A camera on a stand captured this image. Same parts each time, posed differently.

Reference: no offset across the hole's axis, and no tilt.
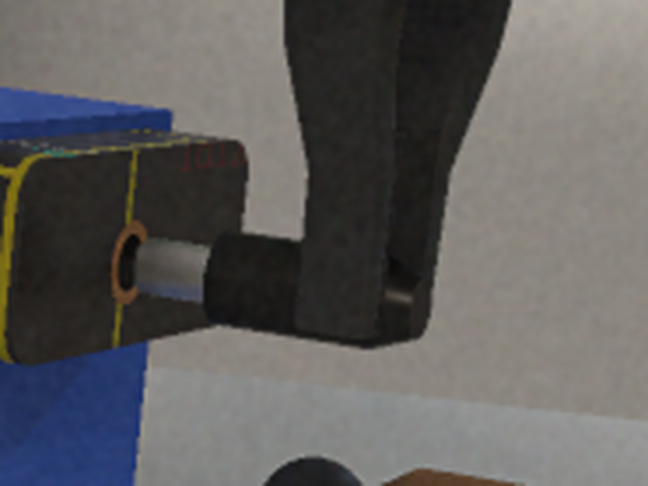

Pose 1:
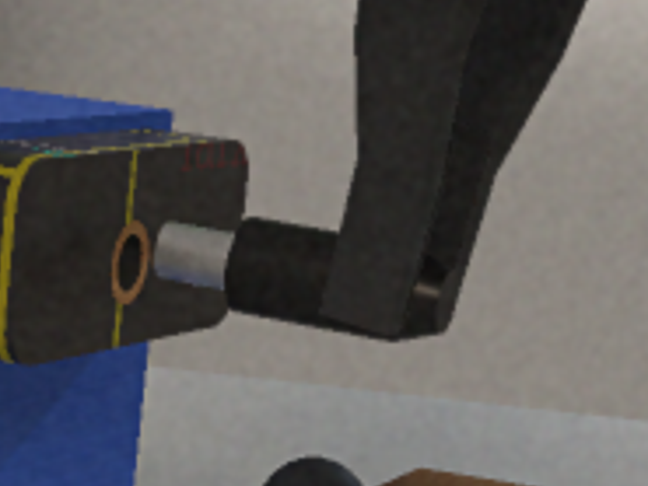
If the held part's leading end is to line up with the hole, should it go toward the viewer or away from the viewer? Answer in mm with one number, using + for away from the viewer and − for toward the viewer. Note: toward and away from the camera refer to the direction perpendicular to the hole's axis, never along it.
5.1

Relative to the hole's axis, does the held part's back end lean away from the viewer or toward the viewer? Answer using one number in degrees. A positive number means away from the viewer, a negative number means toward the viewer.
2

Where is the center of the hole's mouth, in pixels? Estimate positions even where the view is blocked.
[129, 262]

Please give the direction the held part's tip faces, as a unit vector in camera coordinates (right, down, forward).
[-0.89, -0.22, 0.40]

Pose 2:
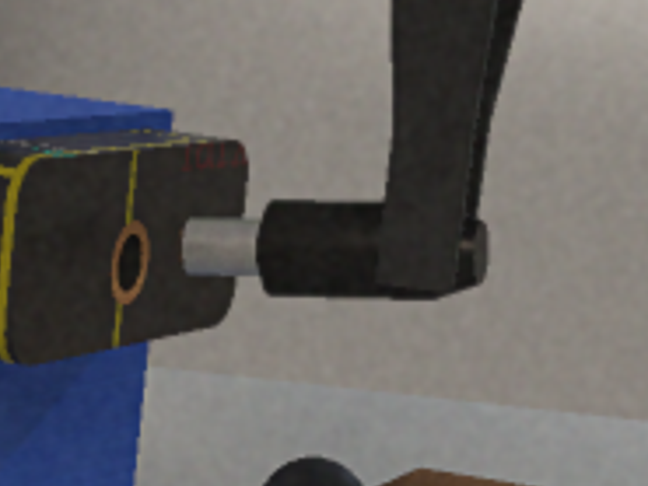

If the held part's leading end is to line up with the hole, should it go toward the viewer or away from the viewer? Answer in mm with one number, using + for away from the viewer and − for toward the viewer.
0.4

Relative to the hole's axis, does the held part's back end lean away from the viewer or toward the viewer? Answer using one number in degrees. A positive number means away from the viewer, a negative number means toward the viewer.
5

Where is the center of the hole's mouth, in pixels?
[129, 262]

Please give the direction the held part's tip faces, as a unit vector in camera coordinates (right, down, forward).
[-0.93, -0.07, 0.37]

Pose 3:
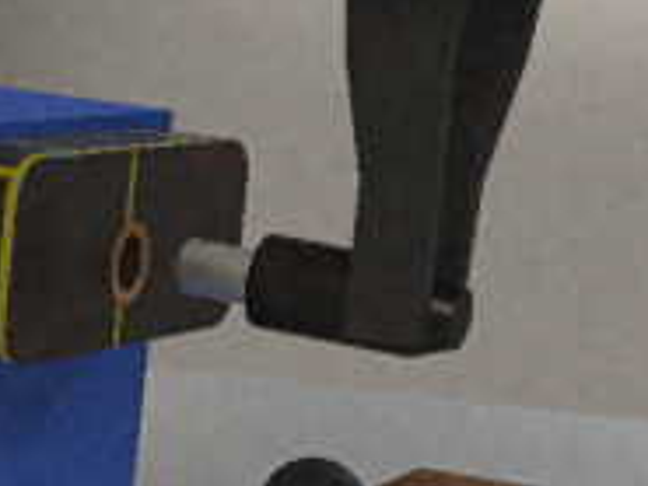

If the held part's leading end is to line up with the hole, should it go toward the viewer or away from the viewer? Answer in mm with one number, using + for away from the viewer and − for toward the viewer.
-6.8

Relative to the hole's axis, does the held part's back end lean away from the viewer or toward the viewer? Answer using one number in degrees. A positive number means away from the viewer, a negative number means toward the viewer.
1

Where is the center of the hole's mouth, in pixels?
[129, 262]

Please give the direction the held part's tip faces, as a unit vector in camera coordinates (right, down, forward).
[-0.88, -0.23, 0.43]

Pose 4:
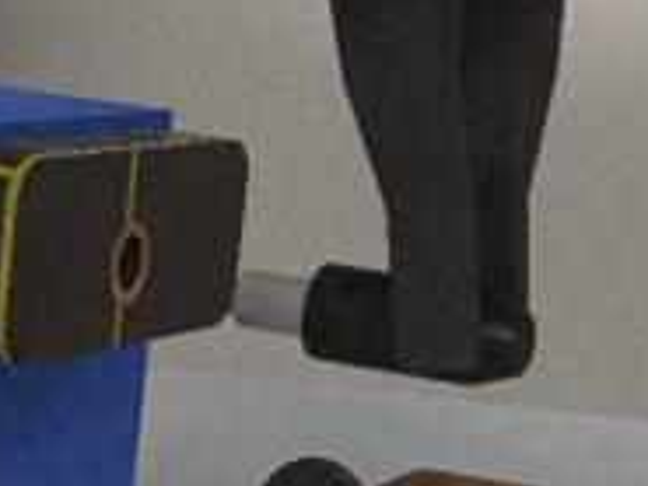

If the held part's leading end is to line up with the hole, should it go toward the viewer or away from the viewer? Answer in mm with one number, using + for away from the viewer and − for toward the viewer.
0.9

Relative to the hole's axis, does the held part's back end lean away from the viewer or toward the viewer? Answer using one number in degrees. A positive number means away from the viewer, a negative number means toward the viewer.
-3

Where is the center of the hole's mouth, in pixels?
[129, 262]

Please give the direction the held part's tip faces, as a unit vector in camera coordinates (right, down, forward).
[-0.85, -0.20, 0.49]

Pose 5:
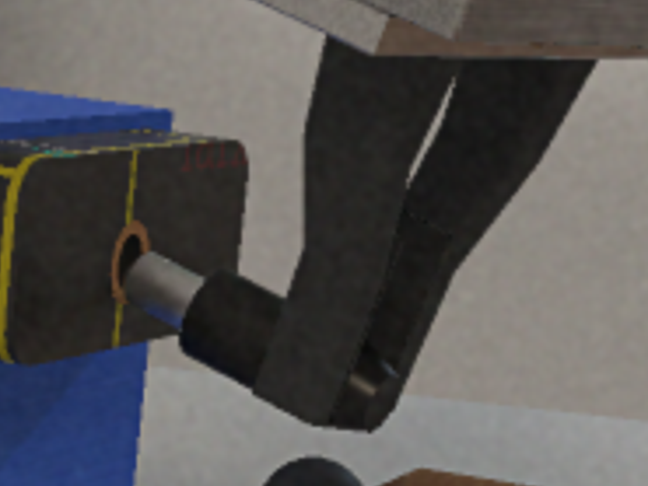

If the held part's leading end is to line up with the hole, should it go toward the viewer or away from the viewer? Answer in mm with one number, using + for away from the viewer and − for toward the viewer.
0.2

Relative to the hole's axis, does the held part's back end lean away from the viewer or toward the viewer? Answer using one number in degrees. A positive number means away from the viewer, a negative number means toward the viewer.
-4

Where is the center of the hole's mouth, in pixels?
[129, 262]

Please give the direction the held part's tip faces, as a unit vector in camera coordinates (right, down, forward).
[-0.77, -0.47, 0.44]

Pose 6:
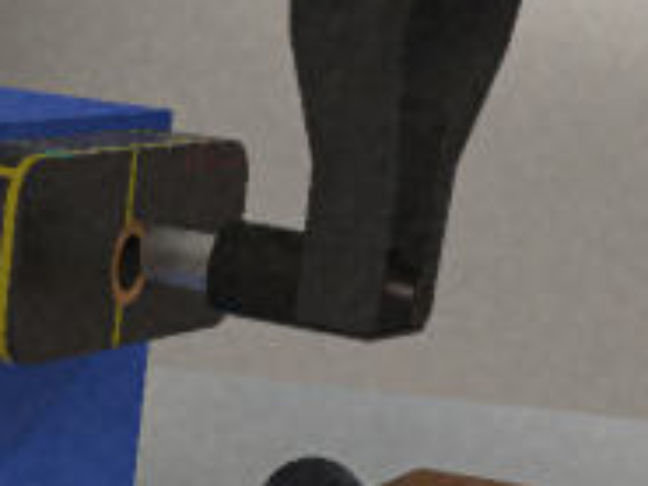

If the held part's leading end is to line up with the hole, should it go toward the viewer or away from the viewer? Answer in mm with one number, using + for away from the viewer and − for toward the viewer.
-3.0

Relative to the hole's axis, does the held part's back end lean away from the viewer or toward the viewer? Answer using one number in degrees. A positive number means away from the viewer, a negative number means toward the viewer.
-1

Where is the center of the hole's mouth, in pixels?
[129, 262]

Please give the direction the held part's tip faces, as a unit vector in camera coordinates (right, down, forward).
[-0.87, -0.22, 0.45]

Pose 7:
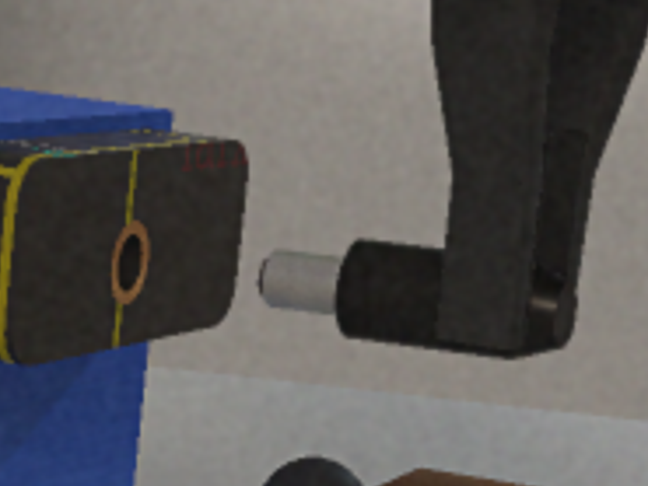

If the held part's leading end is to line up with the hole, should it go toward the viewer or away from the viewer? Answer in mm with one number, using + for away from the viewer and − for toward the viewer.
10.4

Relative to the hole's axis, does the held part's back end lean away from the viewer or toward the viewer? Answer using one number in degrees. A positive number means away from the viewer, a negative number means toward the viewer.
-1

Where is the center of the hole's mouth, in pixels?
[129, 262]

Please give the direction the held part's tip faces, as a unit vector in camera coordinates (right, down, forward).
[-0.87, -0.17, 0.46]
